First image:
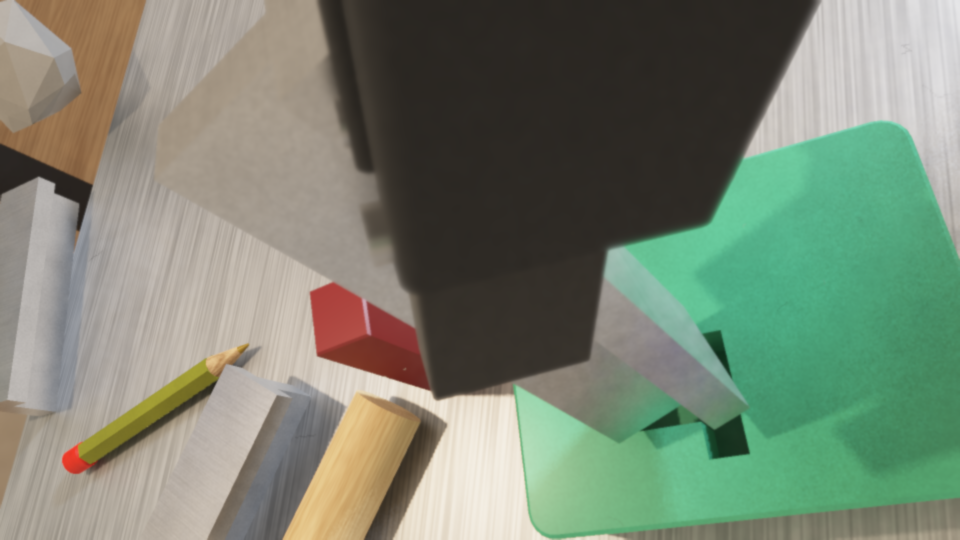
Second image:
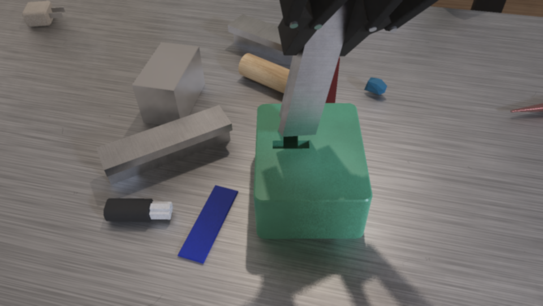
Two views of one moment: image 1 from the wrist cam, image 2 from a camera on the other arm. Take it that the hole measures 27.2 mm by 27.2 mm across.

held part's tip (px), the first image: [660, 389]
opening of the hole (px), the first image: [671, 400]
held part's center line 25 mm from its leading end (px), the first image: [604, 347]
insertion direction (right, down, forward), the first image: [0.42, 0.30, 0.85]
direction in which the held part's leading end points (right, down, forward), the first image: [0.60, 0.43, 0.68]
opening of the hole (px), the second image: [290, 135]
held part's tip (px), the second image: [292, 125]
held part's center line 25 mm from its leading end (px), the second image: [299, 95]
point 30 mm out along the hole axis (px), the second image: [291, 105]
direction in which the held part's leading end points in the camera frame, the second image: [-0.19, 0.79, 0.58]
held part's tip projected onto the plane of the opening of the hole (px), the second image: [291, 135]
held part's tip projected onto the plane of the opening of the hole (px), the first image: [669, 396]
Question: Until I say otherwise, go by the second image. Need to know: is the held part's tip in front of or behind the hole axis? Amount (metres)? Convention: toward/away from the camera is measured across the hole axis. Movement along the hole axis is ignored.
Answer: 0.0003 m behind
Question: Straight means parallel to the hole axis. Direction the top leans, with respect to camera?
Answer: Away from the camera.
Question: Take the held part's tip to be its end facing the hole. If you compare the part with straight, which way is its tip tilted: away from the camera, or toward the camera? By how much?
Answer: Toward the camera, 12 degrees
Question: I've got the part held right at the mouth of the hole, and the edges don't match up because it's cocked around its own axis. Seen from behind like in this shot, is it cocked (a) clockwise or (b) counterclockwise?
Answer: b
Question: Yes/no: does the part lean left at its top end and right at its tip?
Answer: no
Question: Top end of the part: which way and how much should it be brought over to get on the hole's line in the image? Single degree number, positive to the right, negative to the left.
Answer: -11°
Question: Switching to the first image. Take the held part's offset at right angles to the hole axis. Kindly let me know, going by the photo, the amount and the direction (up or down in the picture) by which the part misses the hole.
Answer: Up, 1.0 mm
